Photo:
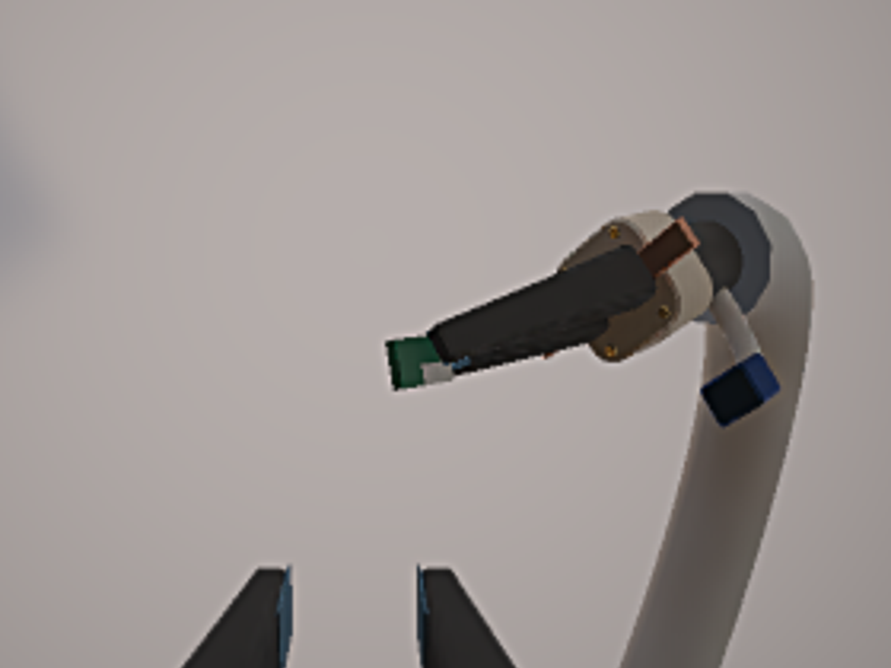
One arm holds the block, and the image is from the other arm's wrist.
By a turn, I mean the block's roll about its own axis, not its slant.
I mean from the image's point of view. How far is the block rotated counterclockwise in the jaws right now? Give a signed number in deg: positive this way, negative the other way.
-20
